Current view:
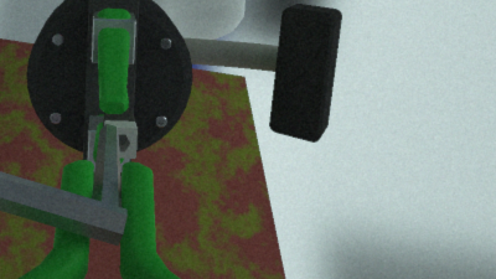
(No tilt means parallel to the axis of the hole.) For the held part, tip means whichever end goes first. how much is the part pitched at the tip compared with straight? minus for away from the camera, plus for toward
-5°
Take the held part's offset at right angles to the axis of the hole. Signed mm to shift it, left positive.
-3 mm
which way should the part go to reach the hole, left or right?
right
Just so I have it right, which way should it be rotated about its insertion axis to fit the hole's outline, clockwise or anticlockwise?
Anticlockwise
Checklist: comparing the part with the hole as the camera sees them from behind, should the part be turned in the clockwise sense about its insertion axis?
No
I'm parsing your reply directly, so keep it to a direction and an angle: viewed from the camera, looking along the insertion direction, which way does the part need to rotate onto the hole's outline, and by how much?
counterclockwise 14°
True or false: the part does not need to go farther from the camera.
False
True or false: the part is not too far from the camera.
True
